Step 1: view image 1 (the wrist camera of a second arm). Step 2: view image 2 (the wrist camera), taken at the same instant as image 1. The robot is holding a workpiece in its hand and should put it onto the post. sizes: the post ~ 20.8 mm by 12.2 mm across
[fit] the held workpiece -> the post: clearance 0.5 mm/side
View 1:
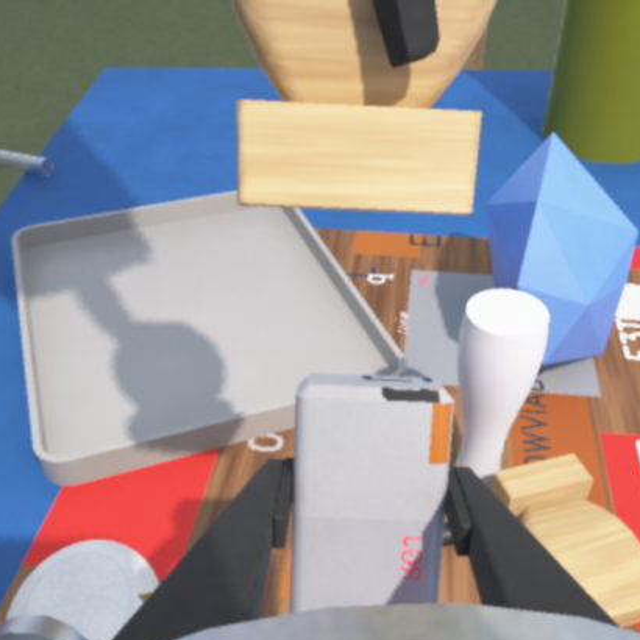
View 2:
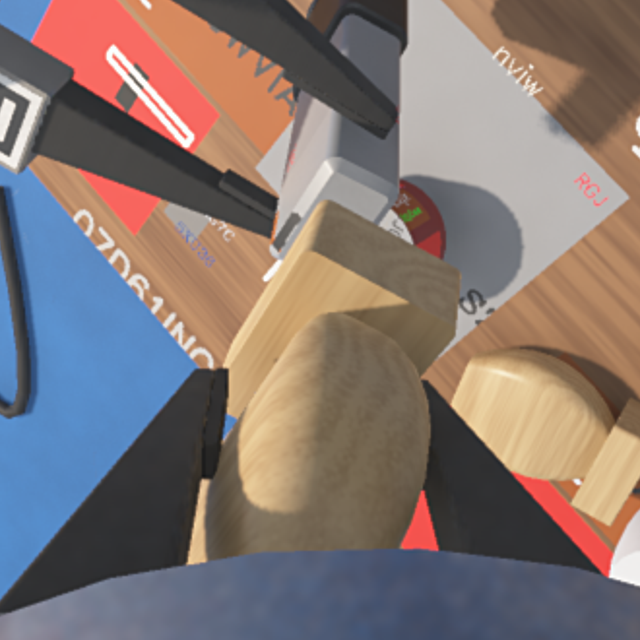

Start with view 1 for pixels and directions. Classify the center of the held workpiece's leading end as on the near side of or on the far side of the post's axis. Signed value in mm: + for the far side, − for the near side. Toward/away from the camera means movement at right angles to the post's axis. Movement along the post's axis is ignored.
+0.3
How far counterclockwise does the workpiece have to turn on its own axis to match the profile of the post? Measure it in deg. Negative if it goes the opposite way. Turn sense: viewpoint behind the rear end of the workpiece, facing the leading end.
-2
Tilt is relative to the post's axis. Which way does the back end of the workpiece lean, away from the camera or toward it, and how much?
Toward the camera, 7 degrees.
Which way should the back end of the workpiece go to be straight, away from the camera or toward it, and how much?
Away from the camera, 7 degrees.
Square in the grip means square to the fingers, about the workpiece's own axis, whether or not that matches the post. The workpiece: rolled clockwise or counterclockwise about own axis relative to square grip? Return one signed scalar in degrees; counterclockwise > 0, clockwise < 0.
-23
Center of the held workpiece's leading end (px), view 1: [351, 205]
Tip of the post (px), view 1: [373, 381]
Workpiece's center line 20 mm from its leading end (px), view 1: [359, 32]
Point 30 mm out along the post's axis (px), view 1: [386, 147]
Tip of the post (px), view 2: [331, 228]
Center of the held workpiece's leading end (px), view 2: [339, 312]
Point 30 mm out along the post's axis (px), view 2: [316, 369]
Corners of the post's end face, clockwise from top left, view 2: [334, 170], [390, 198], [329, 281], [277, 256]
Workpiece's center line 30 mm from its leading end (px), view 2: [292, 488]
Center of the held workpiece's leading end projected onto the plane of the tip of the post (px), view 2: [348, 210]
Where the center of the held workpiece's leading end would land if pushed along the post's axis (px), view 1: [344, 379]
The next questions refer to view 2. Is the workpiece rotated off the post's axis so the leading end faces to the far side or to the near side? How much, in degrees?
Far side, 3°
